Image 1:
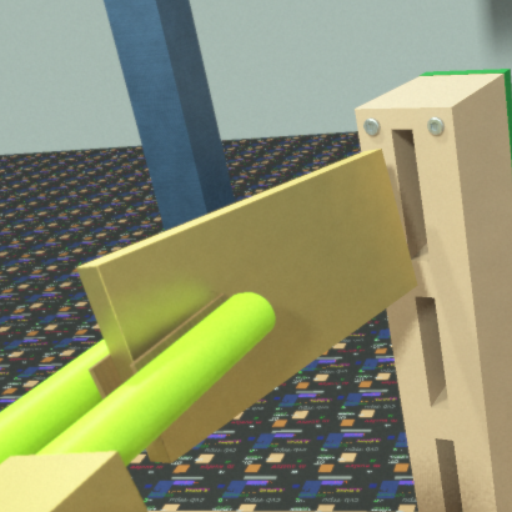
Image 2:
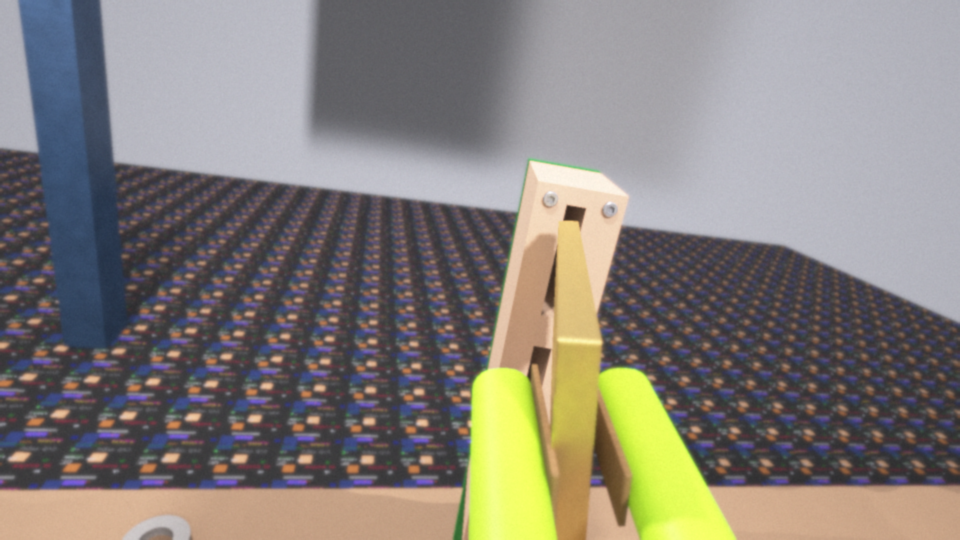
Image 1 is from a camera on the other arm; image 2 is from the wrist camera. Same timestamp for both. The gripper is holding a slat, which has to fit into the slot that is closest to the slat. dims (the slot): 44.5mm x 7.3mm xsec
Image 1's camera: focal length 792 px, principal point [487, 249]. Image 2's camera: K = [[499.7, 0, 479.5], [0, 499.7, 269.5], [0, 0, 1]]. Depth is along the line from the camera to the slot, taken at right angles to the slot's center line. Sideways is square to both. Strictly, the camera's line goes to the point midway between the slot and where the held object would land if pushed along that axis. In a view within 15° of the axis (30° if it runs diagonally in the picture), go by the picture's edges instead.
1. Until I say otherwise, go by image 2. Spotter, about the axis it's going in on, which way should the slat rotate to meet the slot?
Clockwise
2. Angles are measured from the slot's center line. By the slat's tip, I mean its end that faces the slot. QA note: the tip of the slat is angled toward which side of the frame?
Right
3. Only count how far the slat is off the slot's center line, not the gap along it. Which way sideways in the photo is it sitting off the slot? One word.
left
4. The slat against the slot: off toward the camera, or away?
away
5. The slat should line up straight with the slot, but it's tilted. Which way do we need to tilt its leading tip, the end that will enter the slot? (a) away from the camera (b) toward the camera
b
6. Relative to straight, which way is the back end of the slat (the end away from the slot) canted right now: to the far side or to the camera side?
Camera side
